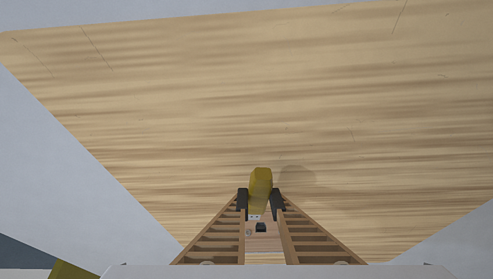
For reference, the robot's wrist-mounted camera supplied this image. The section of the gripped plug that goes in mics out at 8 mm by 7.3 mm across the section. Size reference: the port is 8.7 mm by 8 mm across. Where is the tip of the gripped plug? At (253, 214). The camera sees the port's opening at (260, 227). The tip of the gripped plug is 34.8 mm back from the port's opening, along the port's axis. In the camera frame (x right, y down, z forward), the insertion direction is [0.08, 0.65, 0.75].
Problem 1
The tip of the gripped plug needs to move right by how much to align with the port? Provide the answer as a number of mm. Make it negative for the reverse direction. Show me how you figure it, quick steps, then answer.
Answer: Leading end at (253, 214), port at (260, 227)
Gap along the axis ≈ 34.8 mm
Pushed straight in, it lands at (255, 232)
Its miss has a component of 5.4 px left
Scale that way ≈ 1.23 px/mm
Offset = 5.4 / 1.23 = 4.4 mm
Answer: 4.4
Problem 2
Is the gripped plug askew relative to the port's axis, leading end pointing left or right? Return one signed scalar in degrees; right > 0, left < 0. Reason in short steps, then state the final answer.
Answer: Leading end at (253, 214)
50 mm back along its center line: (262, 175)
If it were straight, that would be at (247, 176)
The difference has a component of 14.6 px right
At about 1.91 px/mm, that's 14.6 / 1.91 = 7.6 mm
Its back end leans asin(7.6 / 50) = 9° that way, so its leading end points left
Answer: -9
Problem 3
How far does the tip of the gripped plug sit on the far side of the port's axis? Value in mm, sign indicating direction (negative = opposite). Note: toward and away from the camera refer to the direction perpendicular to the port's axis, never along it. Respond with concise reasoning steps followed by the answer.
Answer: Leading end at (253, 214), port at (260, 227)
Gap along the axis ≈ 34.8 mm
Pushed straight in, it lands at (255, 232)
Its miss has a component of 4.3 px toward the camera
Scale that way ≈ 1.25 px/mm
Offset = 4.3 / 1.25 = 3.4 mm
Answer: -3.4
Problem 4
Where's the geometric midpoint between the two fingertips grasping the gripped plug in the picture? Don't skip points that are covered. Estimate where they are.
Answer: (258, 193)
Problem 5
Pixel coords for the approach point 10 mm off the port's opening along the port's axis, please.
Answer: (260, 222)
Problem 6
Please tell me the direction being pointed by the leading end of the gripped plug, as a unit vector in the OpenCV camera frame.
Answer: [-0.07, 0.66, 0.75]
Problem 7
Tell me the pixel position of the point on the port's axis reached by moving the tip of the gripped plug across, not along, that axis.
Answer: (259, 209)
